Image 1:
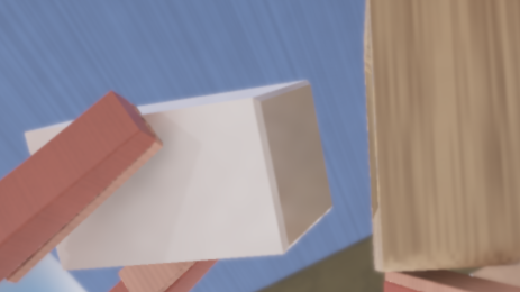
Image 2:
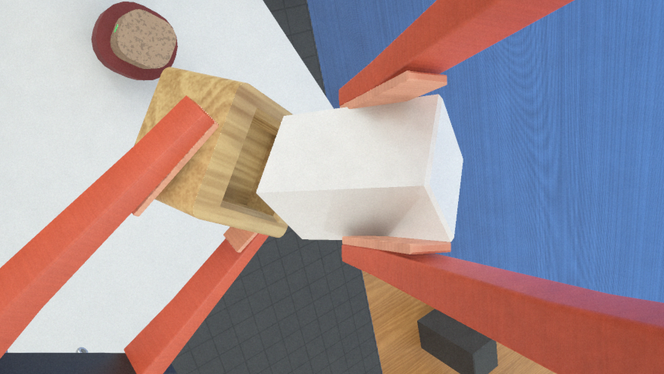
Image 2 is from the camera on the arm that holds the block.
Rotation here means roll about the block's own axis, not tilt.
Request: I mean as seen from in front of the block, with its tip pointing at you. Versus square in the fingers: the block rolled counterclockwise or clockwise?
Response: counterclockwise

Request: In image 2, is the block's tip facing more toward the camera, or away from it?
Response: away

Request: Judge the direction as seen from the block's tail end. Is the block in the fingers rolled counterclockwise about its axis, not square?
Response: no

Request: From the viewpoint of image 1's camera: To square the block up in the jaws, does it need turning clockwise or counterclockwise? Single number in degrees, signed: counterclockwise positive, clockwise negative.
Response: -31
